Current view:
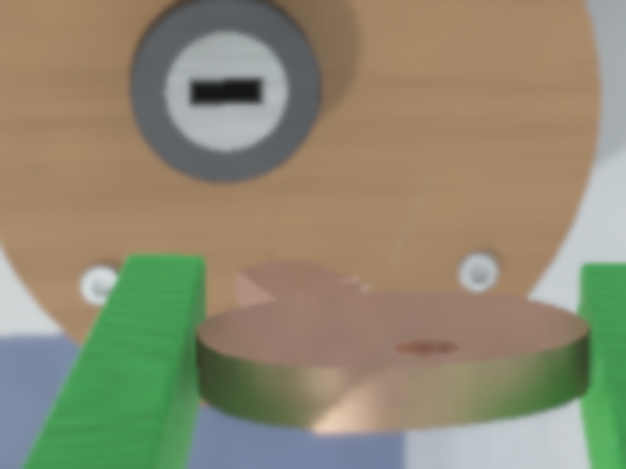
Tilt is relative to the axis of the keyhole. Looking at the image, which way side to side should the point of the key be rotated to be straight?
Right
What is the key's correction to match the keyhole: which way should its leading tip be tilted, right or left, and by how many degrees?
Right, 9 degrees
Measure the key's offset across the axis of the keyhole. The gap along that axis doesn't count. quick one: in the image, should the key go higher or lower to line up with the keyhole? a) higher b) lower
b
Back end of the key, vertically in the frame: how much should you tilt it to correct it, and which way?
8°, down
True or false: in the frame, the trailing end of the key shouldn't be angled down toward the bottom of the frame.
False
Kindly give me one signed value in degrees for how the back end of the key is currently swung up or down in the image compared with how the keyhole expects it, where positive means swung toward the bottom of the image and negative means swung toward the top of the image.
-8°
